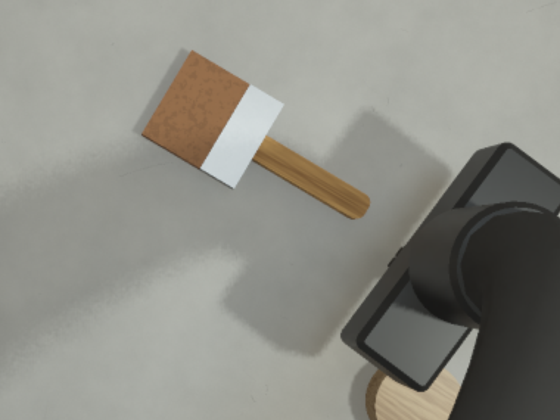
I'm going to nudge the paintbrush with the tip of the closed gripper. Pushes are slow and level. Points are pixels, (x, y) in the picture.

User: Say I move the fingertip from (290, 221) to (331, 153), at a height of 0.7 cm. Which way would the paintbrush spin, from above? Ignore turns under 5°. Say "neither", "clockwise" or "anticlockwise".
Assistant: anticlockwise
